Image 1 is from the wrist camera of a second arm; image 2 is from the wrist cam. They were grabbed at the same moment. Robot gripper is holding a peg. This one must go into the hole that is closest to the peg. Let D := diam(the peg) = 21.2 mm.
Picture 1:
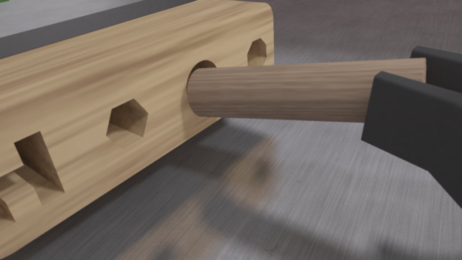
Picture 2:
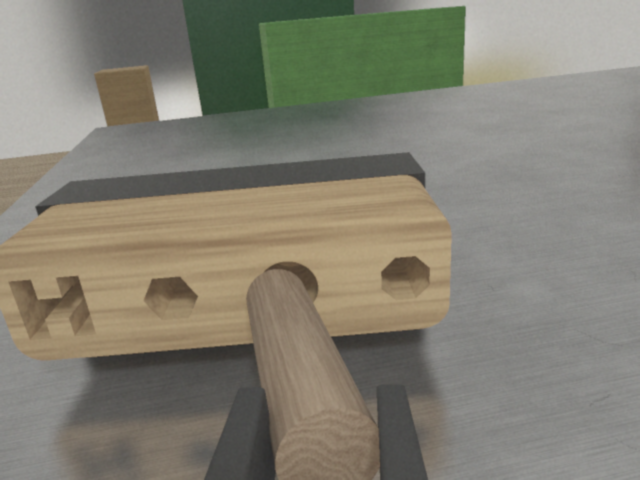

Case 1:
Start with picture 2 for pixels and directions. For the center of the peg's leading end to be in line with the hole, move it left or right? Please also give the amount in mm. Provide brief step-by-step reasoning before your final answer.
Tip at (276, 298), hole at (288, 288)
Gap along the axis ≈ 2.6 mm
Pushed straight in, it lands at (276, 294)
Its miss has a component of 10.8 px left
Scale that way ≈ 2.82 px/mm
Offset = 10.8 / 2.82 = 3.8 mm
Answer: 3.8 mm right
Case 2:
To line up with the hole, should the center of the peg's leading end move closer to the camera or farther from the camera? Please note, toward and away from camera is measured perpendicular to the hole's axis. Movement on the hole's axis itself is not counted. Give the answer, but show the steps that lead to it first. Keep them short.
Picture 2: tip at (276, 298), hole at (288, 288)
Picture 1: tip at (201, 92), hole at (203, 84)
Let g be the gap along the axis, d the offset away from picture 2's camera, and s the offset to the right in picture 2
s ≈ -3.8 mm
In picture 2 it looks 3.5 mm out along the axis: 0.49 g + 0.87 d + 0.02 s = 3.5
In picture 1 it looks 0.2 mm out along the axis: 0.75 g + 0.23 d + 0.61 s = 0.2
Solving: g = 2.5 mm, d = 2.7 mm
Answer: Closer
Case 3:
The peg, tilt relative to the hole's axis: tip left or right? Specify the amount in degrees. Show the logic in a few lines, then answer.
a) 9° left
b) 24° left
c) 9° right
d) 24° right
Tip at (276, 298)
50 mm back along its center line: (299, 366)
If it were straight, that would be at (267, 395)
The difference has a component of 29.7 px right
At about 3.86 px/mm, that's 29.7 / 3.86 = 7.7 mm
Its tail end leans asin(7.7 / 50) = 9° that way, so its tip points left
Answer: a
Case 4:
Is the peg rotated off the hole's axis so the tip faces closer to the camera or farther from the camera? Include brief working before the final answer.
Tip at (276, 298)
50 mm back along its center line: (299, 366)
If it were straight, that would be at (267, 395)
The difference has a component of 27.1 px closer to the camera
At about 3.1 px/mm, that's 27.1 / 3.1 = 8.7 mm
Its tail end leans asin(8.7 / 50) = 10° that way, so its tip points farther from the camera
Answer: Farther
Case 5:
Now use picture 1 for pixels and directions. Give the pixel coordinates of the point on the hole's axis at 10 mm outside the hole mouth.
(220, 88)
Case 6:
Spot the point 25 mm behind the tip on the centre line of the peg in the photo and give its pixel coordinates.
(252, 92)
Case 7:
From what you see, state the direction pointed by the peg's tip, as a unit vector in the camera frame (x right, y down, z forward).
[-0.86, -0.05, 0.51]
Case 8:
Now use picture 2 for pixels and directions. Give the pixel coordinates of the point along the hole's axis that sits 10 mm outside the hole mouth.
(287, 303)
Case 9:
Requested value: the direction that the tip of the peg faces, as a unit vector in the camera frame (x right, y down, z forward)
[-0.20, -0.24, 0.95]
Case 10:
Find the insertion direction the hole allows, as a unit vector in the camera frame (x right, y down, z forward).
[-0.03, -0.40, 0.91]
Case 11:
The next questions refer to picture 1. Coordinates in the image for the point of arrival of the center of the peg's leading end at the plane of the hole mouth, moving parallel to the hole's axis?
(197, 91)
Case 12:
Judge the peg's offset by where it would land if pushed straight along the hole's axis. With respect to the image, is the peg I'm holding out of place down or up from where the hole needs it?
down
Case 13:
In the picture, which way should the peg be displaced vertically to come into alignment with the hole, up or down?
Up
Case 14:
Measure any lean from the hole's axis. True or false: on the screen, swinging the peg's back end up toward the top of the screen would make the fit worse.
True
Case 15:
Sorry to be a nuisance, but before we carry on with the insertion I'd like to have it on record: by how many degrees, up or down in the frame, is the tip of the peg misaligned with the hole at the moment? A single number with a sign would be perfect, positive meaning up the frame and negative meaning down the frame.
-13°
